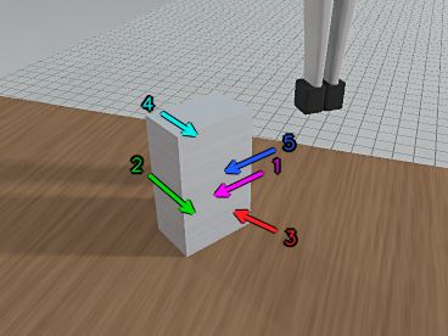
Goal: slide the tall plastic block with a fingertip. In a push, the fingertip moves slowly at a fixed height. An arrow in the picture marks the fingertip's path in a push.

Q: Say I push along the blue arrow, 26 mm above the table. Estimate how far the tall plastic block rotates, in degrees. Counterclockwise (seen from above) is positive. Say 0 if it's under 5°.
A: 0
